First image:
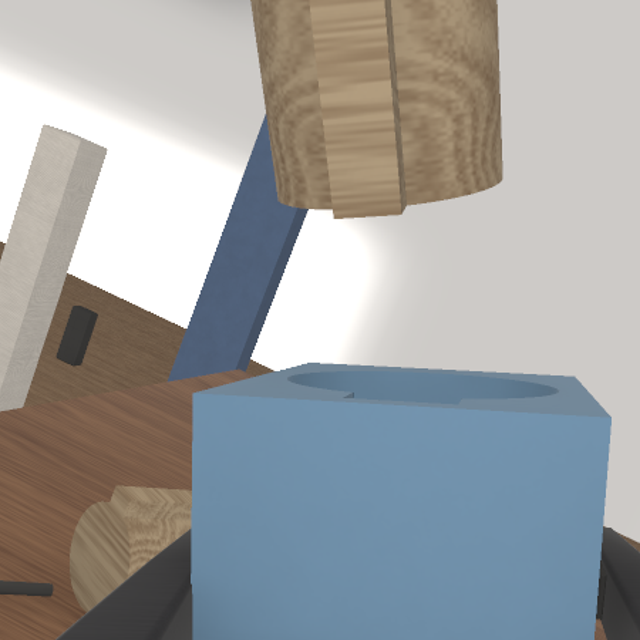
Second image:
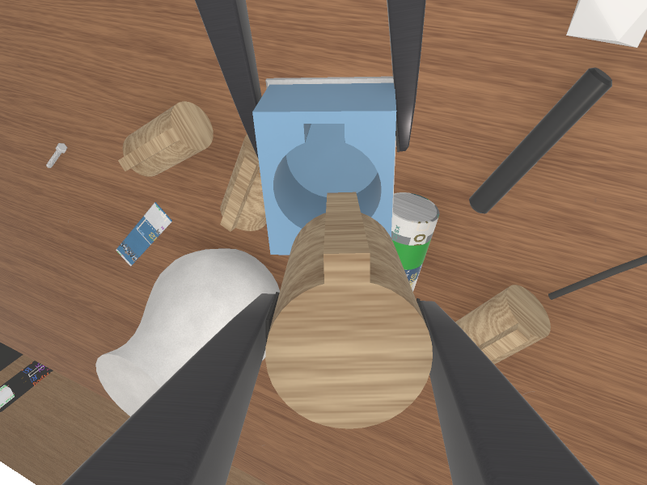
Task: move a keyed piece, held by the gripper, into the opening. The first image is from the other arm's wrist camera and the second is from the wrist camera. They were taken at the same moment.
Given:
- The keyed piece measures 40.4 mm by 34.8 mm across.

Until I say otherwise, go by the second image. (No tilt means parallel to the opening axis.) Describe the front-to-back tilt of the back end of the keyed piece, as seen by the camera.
Leaning toward the camera
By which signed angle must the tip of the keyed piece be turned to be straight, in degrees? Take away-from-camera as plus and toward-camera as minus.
-17.9°
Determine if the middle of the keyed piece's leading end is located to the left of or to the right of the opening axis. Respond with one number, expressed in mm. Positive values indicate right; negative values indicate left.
9.1
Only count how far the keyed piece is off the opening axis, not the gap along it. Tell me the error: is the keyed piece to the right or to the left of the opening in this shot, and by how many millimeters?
To the right, 9.1 millimeters
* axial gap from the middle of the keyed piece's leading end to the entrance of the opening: 29.3 mm
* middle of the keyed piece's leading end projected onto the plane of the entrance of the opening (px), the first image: (381, 374)
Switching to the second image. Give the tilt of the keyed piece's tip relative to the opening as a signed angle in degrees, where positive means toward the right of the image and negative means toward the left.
-2.3°
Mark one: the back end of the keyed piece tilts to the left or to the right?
right
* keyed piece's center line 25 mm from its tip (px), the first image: (374, 8)
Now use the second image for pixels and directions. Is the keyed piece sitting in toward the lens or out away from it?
out
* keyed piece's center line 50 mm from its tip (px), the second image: (347, 333)
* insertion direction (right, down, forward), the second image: [0.10, -0.56, 0.82]
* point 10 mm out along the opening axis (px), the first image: (425, 314)
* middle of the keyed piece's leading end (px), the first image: (389, 186)
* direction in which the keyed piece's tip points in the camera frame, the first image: [0.09, 0.91, 0.41]
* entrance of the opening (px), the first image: (422, 383)
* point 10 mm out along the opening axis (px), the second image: (324, 204)
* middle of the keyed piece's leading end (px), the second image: (343, 261)
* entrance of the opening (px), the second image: (326, 190)
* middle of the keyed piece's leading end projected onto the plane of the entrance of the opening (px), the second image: (348, 215)
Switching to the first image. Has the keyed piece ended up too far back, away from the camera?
Yes
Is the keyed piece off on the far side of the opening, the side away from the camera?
Yes
